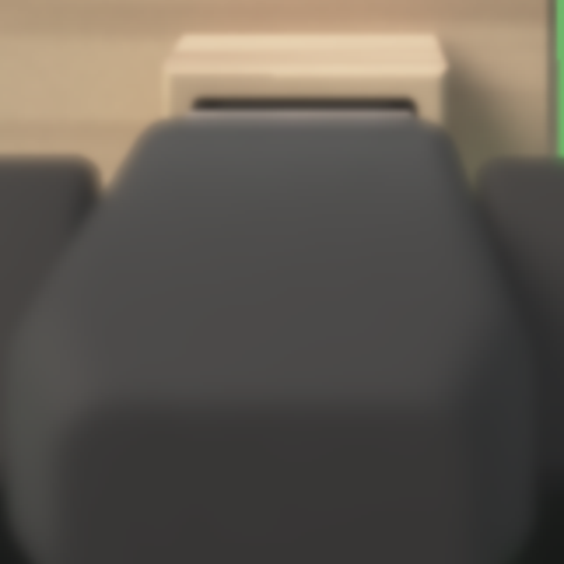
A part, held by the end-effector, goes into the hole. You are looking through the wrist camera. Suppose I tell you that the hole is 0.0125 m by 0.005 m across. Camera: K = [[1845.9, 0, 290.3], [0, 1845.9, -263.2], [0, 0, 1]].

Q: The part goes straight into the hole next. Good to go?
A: Yes. It's lined up and straight, so guide it straight in.
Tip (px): (300, 154)
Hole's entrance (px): (304, 142)
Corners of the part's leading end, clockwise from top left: (186, 111), (414, 112), (414, 198), (186, 197)
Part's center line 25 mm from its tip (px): (287, 271)
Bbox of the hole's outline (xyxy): [191, 96, 418, 188]
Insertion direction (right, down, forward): [0.03, 0.04, 1.00]
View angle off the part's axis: 10.3°
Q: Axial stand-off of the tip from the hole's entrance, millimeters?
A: Hard to tell from nearly end-on: roughly 1 to 13 mm. A look from the side would help.
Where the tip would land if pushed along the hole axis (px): (301, 140)
